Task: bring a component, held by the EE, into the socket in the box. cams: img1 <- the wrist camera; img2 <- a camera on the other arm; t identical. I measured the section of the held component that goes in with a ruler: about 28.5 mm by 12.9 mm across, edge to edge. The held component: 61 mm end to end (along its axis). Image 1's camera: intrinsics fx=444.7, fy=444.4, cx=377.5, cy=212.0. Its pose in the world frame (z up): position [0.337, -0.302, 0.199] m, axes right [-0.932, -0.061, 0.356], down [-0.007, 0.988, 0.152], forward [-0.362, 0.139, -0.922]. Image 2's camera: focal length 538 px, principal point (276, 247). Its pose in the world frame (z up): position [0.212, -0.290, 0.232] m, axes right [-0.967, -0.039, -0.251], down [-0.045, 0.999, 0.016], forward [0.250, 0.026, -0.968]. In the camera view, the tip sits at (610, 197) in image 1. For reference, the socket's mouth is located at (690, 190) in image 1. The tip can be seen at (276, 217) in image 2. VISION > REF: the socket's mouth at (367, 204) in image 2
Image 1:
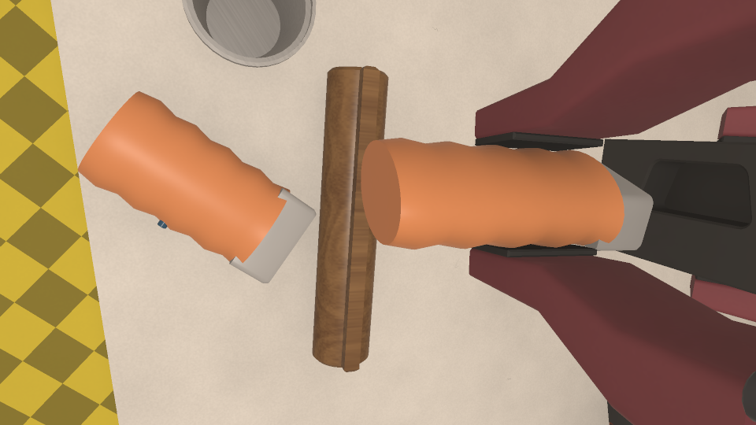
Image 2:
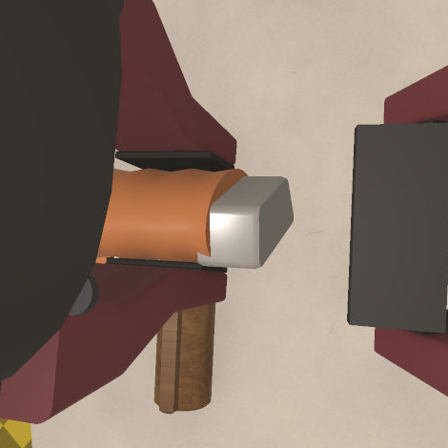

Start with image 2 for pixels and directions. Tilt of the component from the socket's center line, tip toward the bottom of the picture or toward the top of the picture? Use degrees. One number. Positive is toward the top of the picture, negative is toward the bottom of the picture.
0.0
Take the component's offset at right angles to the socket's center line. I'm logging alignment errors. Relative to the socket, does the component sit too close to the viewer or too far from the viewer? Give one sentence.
It sits too far from the viewer.
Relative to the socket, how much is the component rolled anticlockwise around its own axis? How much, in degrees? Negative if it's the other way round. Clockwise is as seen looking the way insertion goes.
-22.2
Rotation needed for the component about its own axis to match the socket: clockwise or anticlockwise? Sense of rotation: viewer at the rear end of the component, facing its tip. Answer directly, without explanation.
Anticlockwise
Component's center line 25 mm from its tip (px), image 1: (526, 195)
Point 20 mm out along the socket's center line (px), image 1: (629, 187)
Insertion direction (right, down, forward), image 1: [0.95, 0.01, 0.32]
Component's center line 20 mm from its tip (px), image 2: (194, 215)
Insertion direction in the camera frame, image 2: [0.96, 0.05, -0.29]
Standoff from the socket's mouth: 0.021 m
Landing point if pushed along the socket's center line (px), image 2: (369, 220)
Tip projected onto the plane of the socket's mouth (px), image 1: (670, 199)
